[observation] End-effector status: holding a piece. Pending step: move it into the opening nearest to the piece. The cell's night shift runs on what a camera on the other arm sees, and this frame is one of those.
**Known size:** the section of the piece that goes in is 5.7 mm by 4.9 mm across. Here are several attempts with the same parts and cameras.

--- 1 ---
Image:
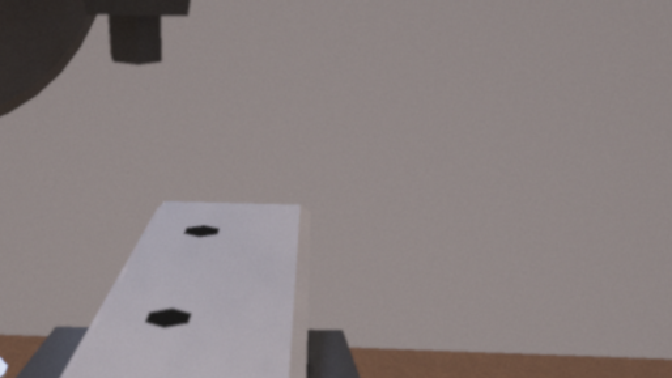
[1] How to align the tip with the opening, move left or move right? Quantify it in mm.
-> right, 2 mm
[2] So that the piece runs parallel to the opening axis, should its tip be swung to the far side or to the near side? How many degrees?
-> near side, 4 deg
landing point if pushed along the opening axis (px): (154, 331)
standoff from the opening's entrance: 30 mm

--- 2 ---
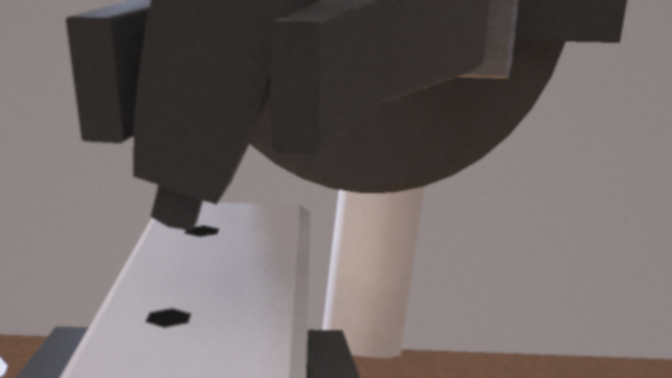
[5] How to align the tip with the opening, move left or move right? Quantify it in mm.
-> left, 1 mm
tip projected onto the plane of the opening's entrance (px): (178, 322)
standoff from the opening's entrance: 12 mm

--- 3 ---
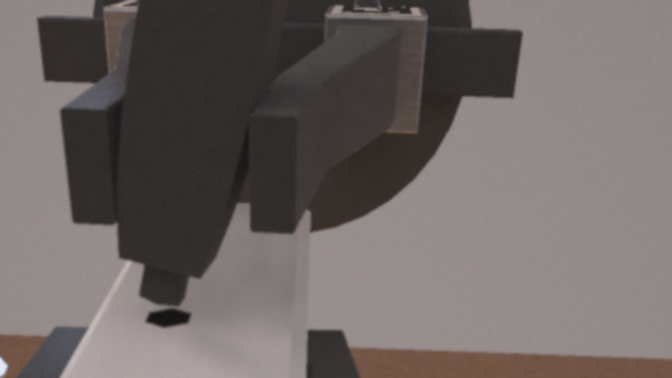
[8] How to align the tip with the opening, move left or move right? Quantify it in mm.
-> right, 1 mm
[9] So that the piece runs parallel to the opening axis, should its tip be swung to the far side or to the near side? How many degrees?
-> far side, 5 deg
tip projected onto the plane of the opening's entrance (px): (163, 325)
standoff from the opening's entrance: 3 mm

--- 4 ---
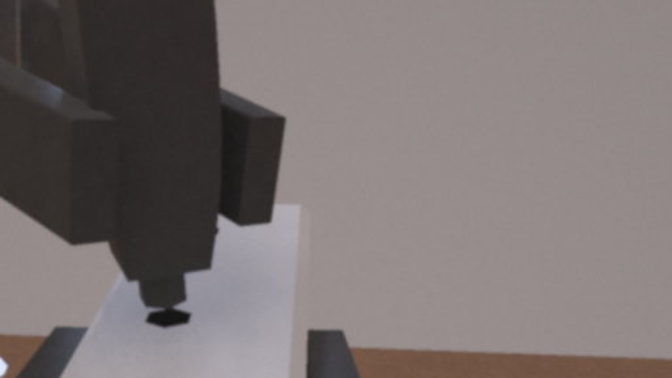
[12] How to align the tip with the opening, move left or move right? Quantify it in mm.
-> 0 mm
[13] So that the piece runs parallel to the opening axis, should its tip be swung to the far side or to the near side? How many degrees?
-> far side, 1 deg
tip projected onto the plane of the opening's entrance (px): (165, 327)
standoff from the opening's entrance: 3 mm

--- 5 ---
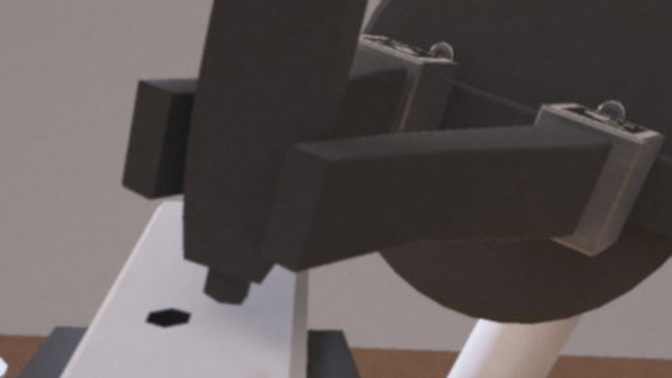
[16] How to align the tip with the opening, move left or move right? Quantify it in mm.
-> left, 7 mm
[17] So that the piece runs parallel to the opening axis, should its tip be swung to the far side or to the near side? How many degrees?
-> near side, 2 deg
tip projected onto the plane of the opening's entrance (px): (225, 318)
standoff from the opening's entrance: 3 mm

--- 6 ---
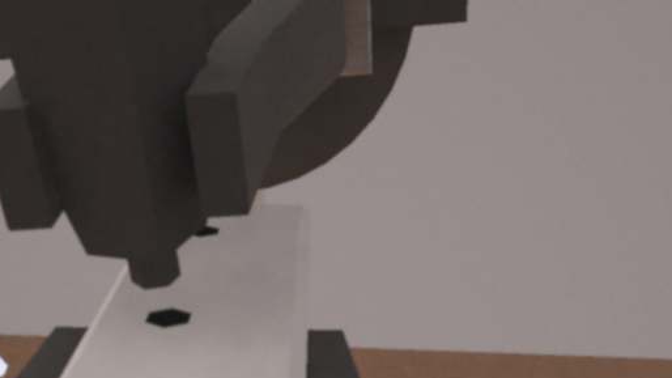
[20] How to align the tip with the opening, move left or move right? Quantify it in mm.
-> right, 1 mm
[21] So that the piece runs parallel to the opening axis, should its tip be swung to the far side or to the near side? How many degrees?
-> near side, 4 deg
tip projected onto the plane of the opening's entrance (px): (159, 332)
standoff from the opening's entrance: 7 mm

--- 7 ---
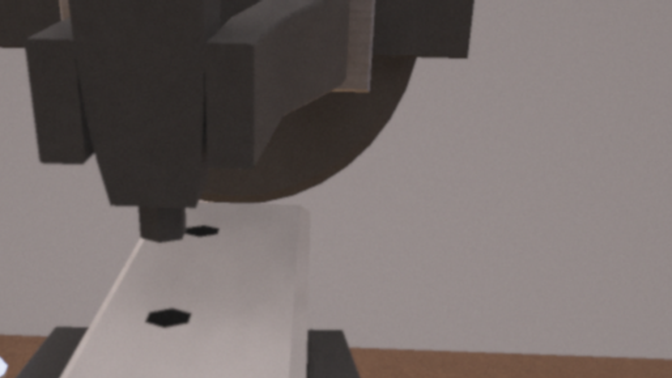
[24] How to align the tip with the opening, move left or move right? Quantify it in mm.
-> 0 mm
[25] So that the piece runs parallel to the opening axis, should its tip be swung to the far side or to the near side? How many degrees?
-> 0 deg
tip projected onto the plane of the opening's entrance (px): (168, 317)
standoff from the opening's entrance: 10 mm
